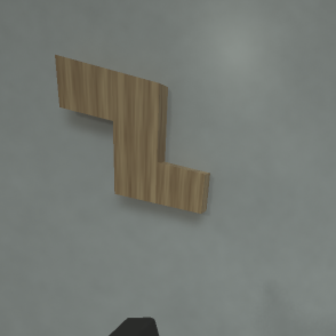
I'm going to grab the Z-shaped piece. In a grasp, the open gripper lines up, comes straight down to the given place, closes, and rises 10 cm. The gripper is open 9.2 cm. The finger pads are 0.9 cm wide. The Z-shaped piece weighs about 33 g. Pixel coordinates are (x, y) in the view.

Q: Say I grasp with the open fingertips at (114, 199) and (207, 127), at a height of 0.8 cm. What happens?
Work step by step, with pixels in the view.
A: Way in: clear.
The fingers overlap it by 0.5 cm from their tips.
Width at the pads: 5.2 cm
Once gripped, the pads press on it about 20° from head-on.
Weight: about 33 g
Center of mass: (140, 142), 2.3 cm horizontally from the middle of where it's gripped
The pads can hold that.
Answer: It's held firmly, and lifts cleanly.
